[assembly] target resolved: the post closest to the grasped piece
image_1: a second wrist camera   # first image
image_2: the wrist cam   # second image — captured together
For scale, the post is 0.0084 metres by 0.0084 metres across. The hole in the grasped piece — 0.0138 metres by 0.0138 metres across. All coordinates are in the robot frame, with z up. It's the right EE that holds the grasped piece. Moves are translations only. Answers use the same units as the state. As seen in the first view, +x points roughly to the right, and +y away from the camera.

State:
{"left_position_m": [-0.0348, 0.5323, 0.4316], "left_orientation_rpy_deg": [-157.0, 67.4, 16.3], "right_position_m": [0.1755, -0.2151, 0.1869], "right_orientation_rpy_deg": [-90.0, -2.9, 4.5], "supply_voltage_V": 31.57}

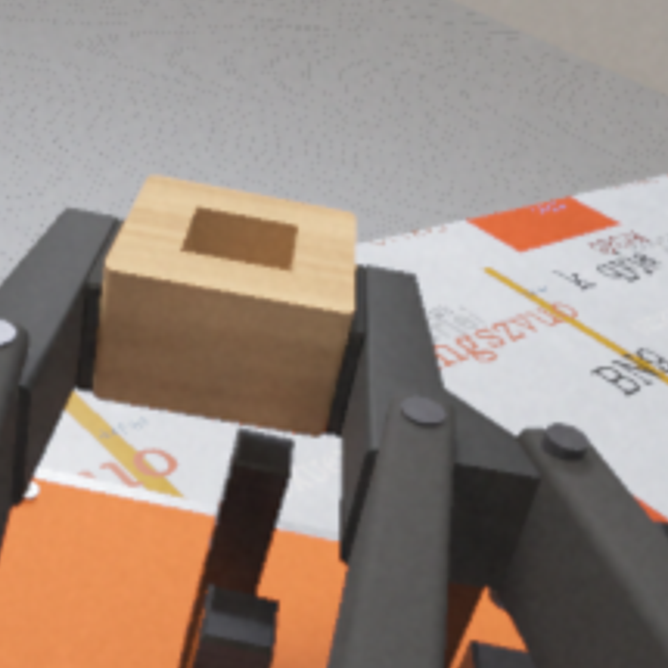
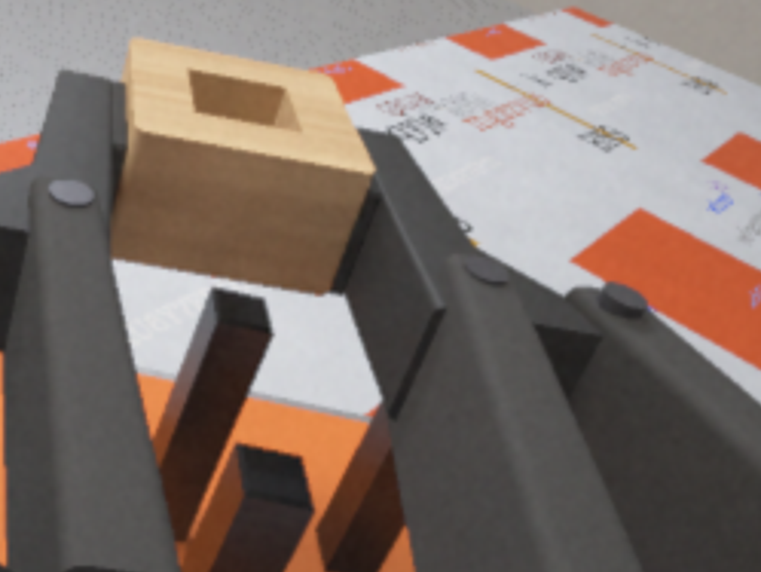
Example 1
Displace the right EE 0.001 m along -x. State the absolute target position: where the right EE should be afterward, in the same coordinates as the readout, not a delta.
[0.1745, -0.2151, 0.1869]
